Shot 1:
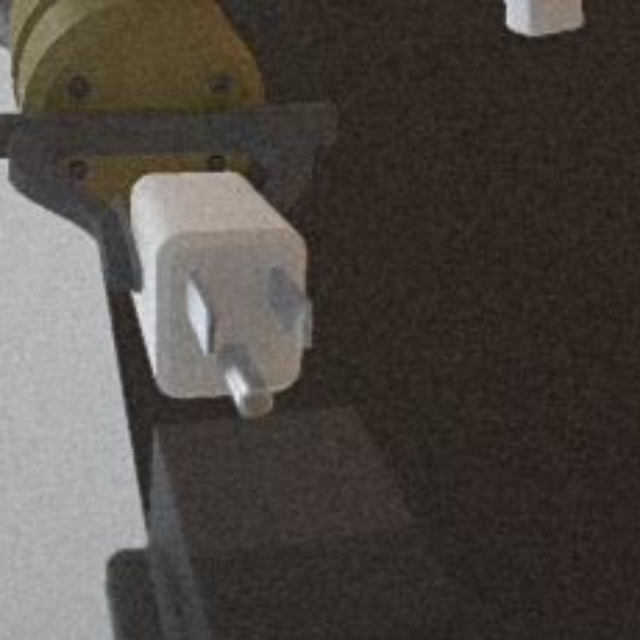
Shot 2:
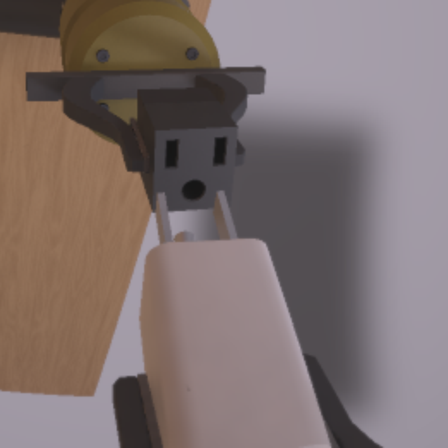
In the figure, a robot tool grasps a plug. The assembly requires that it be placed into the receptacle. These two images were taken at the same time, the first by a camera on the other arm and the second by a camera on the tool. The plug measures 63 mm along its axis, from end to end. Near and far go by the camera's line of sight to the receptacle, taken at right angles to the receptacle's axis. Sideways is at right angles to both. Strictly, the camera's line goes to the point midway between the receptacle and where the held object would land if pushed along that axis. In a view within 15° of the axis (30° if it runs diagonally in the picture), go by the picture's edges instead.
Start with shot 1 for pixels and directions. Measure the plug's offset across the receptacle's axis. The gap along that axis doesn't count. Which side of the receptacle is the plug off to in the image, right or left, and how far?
Right, 7.3 mm
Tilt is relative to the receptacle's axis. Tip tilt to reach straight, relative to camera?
13° away from the camera.
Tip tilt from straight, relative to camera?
13° toward the camera.
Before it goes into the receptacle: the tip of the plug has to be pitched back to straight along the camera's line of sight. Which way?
Away from the lens
